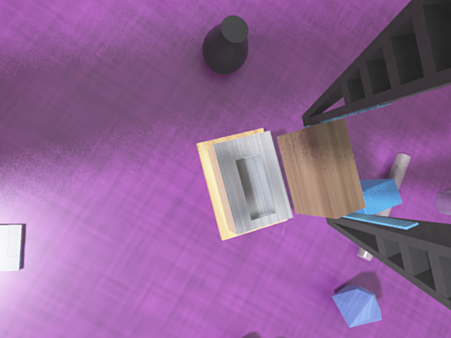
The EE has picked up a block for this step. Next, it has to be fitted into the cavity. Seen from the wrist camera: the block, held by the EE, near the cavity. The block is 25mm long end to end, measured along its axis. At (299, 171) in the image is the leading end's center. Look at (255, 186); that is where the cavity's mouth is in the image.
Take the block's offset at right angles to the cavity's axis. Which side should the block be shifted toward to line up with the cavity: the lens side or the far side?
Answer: the lens side

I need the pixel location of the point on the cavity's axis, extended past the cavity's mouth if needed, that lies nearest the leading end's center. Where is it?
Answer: (284, 185)

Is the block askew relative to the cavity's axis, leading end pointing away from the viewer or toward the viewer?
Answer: Toward

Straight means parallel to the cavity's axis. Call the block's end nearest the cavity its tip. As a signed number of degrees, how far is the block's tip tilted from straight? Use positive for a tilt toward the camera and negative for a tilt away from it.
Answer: +8°

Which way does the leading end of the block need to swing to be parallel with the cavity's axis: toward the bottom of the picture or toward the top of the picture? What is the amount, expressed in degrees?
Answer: Down, 1°

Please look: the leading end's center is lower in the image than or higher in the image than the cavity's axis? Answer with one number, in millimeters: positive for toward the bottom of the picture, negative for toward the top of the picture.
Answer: -5

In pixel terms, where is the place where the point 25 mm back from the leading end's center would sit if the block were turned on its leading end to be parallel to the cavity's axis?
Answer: (331, 166)

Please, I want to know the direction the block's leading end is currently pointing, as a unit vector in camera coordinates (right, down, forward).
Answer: [-0.36, 0.06, 0.93]

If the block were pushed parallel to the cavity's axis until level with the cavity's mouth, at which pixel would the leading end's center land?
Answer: (267, 175)

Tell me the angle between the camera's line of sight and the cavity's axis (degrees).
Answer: 18°
